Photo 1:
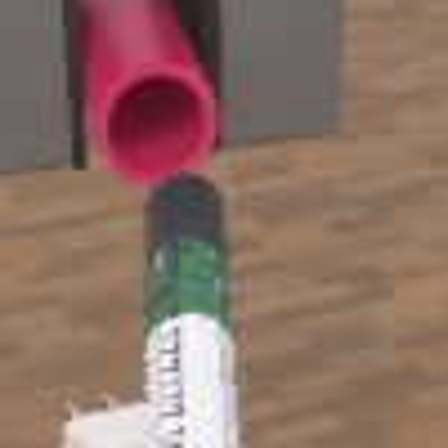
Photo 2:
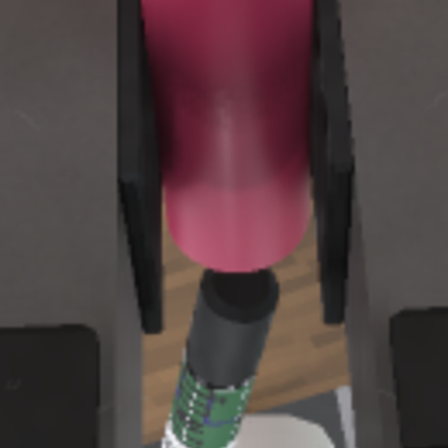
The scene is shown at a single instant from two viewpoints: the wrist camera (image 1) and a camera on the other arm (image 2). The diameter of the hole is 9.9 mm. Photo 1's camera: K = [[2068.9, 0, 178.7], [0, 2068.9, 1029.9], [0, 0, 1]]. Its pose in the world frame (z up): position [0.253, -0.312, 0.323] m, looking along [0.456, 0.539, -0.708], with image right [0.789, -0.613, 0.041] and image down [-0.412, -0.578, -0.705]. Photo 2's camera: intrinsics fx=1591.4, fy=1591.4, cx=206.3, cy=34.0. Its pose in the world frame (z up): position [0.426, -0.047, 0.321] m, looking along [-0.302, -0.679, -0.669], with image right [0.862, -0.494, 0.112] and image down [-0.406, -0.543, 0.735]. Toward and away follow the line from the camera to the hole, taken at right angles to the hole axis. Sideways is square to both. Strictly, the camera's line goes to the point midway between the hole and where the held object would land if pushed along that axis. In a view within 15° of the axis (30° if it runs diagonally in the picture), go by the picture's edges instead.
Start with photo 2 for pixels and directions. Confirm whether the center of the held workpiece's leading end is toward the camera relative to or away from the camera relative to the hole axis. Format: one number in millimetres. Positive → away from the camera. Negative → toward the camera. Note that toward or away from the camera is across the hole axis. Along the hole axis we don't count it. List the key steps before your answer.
Photo 2: leading end at [241, 282], hole at [237, 210]
Photo 1: leading end at [184, 207], hole at [156, 125]
Let g be the gap along the axis, d the offset away from photo 2's camera, and s the offset to the right in photo 2
s ≈ 0.1 mm
In photo 2 it looks 6.7 mm out along the axis: 0.55 g - 0.84 d = 6.7
In photo 1 it looks 7.5 mm out along the axis: 0.44 g + 0.85 d + 0.29 s = 7.5
Solving: g = 14.3 mm, d = 1.4 mm
Answer: 1.4
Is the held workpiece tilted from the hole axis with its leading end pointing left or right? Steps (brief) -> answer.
Leading end at [241, 282]
20 mm back along its center line: [213, 386]
If it were straight, that would be at [246, 382]
The difference has a component of 32.9 px left
At about 9.74 px/mm, that's 32.9 / 9.74 = 3.4 mm
Its back end leans asin(3.4 / 20) = 10° that way, so its leading end points right
Answer: right
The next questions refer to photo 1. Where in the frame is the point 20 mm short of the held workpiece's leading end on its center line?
[188, 312]
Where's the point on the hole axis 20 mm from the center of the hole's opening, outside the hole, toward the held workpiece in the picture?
[194, 222]
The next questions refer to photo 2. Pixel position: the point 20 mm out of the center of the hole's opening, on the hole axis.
[243, 325]
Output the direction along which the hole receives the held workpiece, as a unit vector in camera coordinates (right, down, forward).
[-0.04, -0.64, -0.77]
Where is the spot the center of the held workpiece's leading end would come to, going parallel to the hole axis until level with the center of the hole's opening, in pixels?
[237, 196]
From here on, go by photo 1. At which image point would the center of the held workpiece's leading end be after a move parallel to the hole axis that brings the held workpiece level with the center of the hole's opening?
[157, 139]
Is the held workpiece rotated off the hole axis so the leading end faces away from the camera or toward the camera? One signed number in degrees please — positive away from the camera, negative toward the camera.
4
